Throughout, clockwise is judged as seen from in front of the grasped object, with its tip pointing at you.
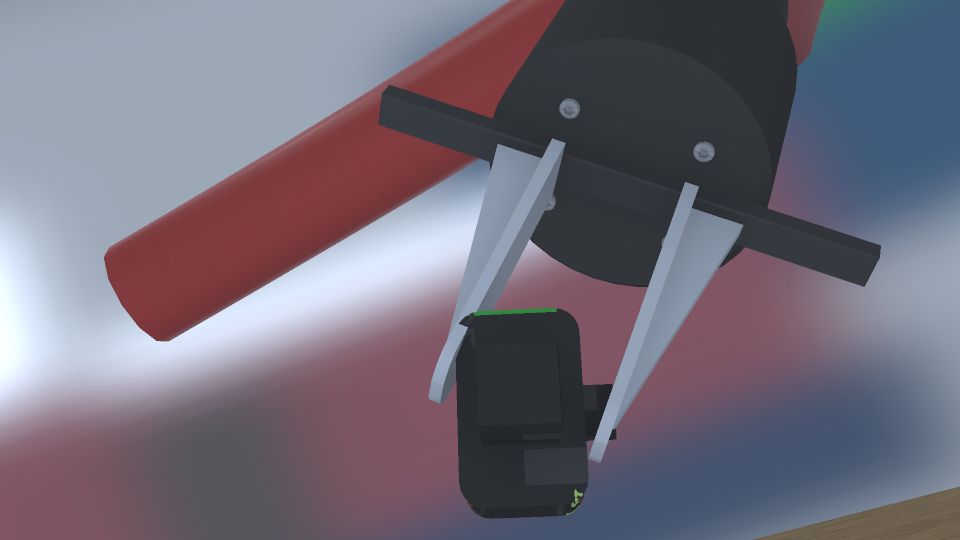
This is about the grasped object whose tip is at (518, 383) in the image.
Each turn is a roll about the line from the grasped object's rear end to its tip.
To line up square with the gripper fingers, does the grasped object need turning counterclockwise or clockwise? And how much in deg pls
clockwise, 23°
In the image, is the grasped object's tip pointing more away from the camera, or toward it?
toward
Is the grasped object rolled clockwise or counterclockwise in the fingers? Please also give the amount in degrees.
counterclockwise, 23°
